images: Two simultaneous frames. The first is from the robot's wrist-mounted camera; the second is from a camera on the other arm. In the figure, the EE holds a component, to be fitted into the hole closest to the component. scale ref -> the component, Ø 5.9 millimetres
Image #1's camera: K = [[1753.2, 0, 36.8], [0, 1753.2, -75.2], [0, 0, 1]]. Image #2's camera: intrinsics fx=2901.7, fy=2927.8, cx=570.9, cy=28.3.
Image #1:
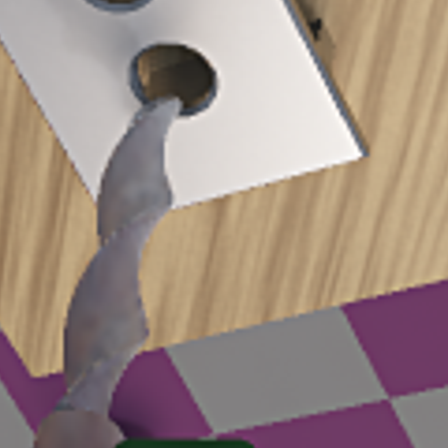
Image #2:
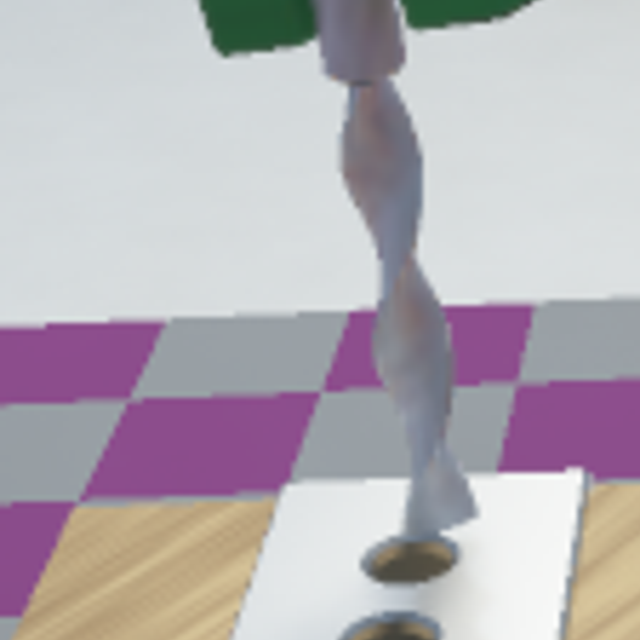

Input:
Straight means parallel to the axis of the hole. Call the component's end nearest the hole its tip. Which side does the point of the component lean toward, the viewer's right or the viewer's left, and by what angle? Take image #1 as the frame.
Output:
The viewer's left, 2°
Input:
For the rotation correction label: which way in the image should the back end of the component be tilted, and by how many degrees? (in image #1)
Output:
Left, 2°
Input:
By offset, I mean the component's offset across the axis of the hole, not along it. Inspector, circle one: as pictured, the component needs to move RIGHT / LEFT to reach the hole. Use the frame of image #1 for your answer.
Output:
Right
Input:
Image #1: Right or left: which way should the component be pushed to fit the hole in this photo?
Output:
It should be pushed to the right.
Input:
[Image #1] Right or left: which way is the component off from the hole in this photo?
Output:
It's off to the left.
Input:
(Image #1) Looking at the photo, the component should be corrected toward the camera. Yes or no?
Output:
Yes
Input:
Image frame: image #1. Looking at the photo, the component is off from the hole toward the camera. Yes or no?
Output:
No
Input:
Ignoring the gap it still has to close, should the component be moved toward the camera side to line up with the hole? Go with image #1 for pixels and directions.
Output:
Yes
